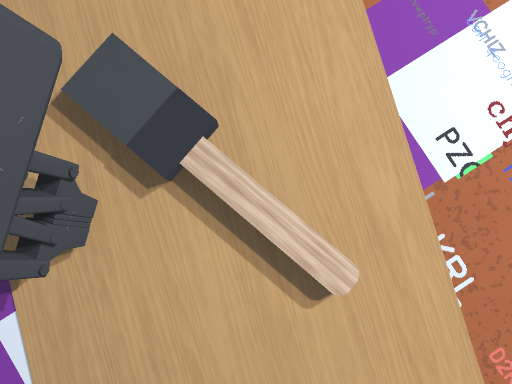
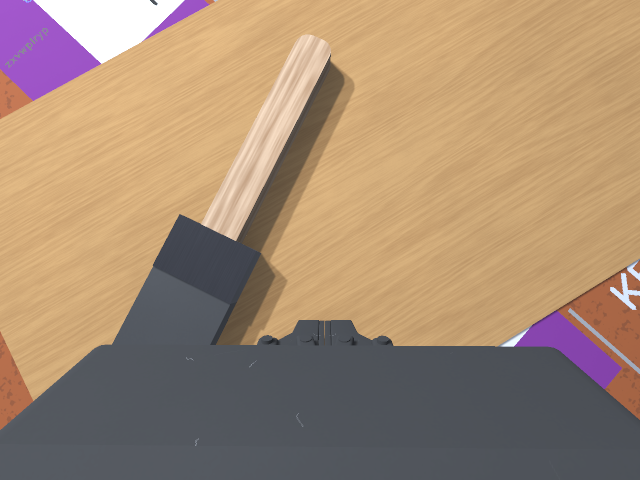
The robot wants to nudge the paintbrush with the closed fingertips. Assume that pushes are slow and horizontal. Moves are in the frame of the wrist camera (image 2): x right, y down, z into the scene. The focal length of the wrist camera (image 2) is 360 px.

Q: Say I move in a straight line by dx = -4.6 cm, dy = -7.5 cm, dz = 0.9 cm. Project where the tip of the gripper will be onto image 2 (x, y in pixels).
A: [228, 171]

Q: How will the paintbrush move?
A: It slides, and turns counterclockwise by about 10° (seen from above).
